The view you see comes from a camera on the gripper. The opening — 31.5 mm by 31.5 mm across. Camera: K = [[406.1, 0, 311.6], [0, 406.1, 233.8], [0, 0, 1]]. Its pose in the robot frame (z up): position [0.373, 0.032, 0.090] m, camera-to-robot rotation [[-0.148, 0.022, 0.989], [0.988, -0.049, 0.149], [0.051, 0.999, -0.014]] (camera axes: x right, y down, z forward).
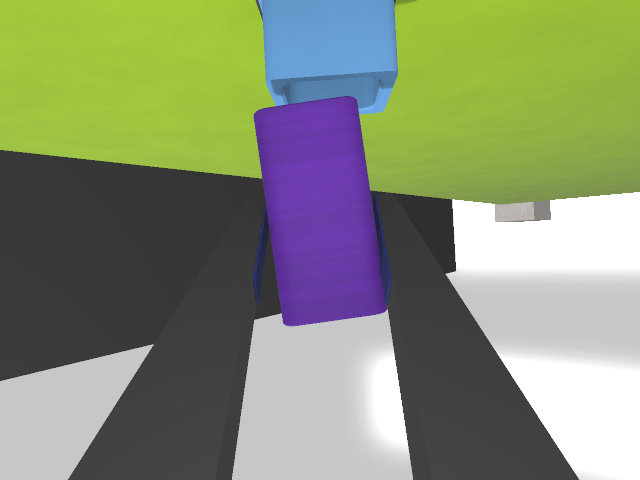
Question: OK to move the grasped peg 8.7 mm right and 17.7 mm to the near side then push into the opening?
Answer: Not yet. That move goes the wrong way. Tilt the grasped peg's rear end 5 deg left, pivoting on its leading end. Turn it 3 deg counterclockwise, as seen from its rear end. Shift the grasped peg 8.7 mm right and 17.7 mm to the far side. Then push it straight in.
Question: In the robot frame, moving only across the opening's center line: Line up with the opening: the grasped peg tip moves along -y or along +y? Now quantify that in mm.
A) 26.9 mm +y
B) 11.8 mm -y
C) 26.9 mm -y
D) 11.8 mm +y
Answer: D
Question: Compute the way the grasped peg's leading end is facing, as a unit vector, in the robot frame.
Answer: [0.01, -0.09, -1.00]
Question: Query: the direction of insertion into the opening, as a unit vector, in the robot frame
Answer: [0.00, 0.00, -1.00]
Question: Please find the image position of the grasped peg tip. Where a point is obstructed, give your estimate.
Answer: (305, 117)
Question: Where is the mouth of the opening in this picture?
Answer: (331, 98)
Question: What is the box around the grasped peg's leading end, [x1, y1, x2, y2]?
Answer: [252, 94, 356, 135]
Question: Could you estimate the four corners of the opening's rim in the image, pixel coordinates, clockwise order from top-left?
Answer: (280, 84), (383, 77), (373, 109), (291, 115)
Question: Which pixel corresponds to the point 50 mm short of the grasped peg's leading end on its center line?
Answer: (329, 281)
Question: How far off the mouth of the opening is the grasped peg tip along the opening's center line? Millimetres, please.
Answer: 11.4 mm
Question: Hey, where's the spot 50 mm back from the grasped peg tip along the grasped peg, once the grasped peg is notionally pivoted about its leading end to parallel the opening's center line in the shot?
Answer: (314, 282)
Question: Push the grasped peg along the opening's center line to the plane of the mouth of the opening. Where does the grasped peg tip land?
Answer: (304, 80)
